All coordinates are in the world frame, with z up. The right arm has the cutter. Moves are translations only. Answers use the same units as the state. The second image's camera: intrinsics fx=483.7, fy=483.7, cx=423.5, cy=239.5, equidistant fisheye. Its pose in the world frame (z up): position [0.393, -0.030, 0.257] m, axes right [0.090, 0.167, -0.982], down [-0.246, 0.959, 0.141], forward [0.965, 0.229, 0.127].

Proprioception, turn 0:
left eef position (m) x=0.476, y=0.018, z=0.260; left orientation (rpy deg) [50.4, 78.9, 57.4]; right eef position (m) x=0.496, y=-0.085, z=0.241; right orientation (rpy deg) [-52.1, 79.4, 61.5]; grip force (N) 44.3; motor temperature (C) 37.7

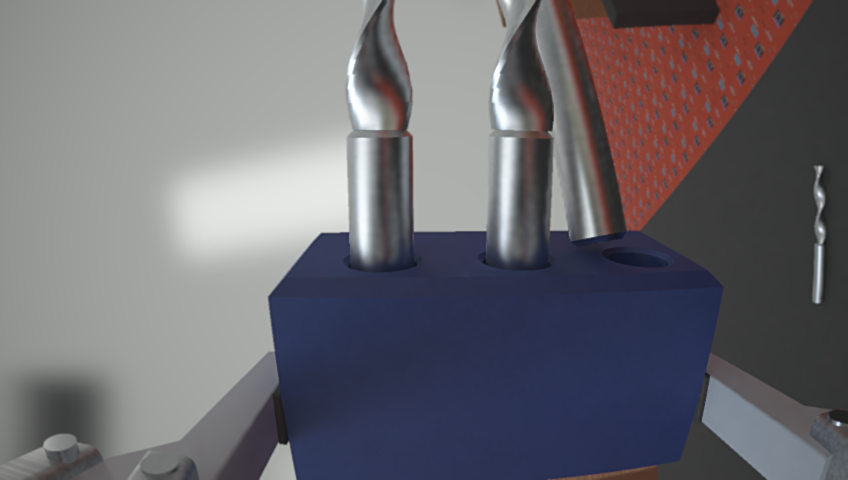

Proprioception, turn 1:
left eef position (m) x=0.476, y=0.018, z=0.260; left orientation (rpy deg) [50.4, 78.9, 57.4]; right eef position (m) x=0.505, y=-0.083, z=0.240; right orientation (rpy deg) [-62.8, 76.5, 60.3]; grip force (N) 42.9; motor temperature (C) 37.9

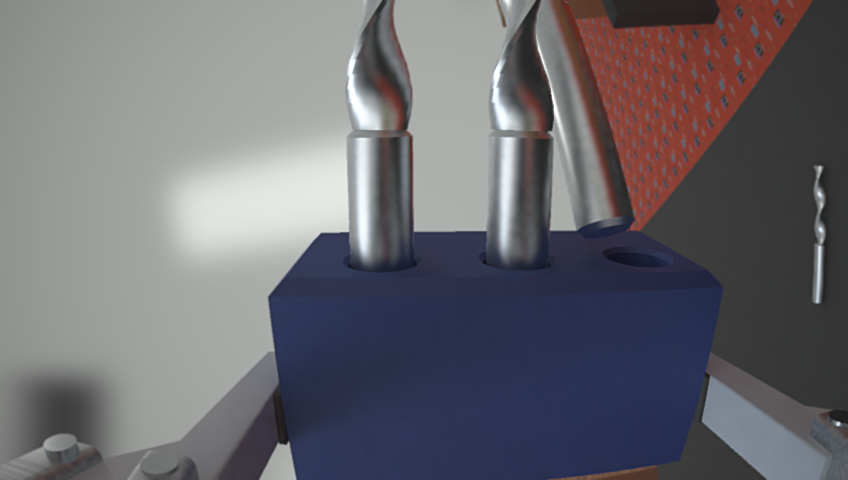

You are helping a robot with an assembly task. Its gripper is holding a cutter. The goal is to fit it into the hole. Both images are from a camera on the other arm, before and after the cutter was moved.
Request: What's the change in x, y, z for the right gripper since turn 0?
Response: x=0.009, y=0.002, z=-0.001

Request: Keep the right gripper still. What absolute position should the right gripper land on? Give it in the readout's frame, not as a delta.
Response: x=0.505, y=-0.083, z=0.240

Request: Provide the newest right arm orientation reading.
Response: [-62.8, 76.5, 60.3]
